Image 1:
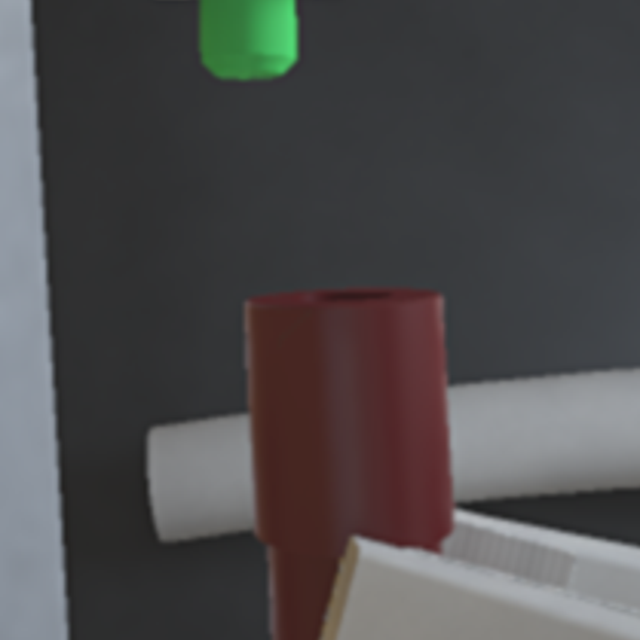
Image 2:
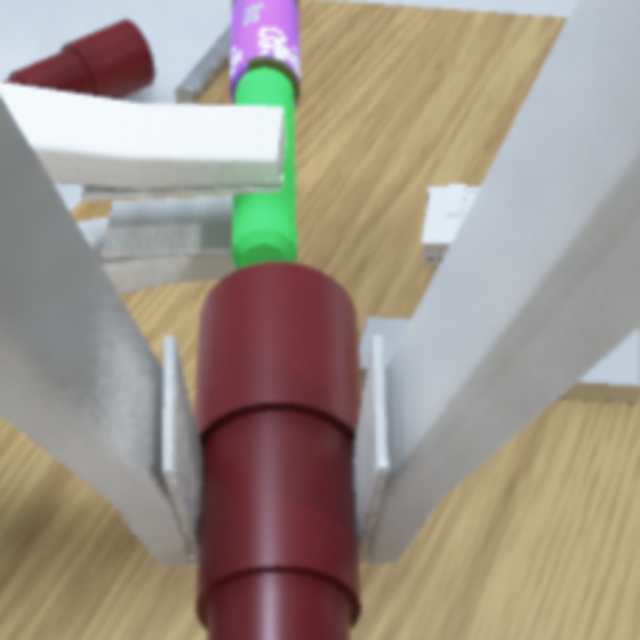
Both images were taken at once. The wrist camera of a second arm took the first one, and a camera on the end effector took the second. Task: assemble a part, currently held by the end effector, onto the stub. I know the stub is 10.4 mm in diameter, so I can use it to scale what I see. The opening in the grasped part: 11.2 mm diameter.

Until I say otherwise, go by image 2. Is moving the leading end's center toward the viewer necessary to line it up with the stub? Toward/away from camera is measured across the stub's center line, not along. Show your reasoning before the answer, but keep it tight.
Image 2: leading end at (278,325), stub at (264,262)
Image 1: leading end at (342,296), stub at (248,74)
Let g be the gap along the axis, d the offset away from image 2's camera, and s the offset to the right in image 2
s ≈ 2.0 mm
In image 2 it looks 8.1 mm out along the axis: 0.64 g + 0.76 d - 0.01 s = 8.1
In image 1 it looks 24.9 mm out along the axis: 0.99 g - 0.01 d + 0.12 s = 24.9
Solving: g = 24.8 mm, d = -10.2 mm
=> No
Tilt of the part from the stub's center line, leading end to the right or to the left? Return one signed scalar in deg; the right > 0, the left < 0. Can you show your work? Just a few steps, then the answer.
Leading end at (278,325)
30 mm back along its center line: (278,497)
If it were straight, that would be at (280,501)
The difference has a component of 1.4 px to the left
At about 8.2 px/mm, that's 1.4 / 8.2 = 0.2 mm
Its back end leans asin(0.2 / 30) = 0° that way
=> 0
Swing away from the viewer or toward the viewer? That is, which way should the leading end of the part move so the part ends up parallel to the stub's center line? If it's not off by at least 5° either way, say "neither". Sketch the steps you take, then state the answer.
If it were straight, the part would be seen about 43° from end-on
It's seen about 42° from end-on
Its back end leans 43 - 42 = 1° toward the viewer, so its leading end points away from the viewer
=> neither
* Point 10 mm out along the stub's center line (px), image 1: (250,164)
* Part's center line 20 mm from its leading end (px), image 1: (351,481)
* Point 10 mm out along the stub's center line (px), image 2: (264,307)
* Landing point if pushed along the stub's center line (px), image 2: (277,207)
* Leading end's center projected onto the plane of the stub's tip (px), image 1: (336,76)
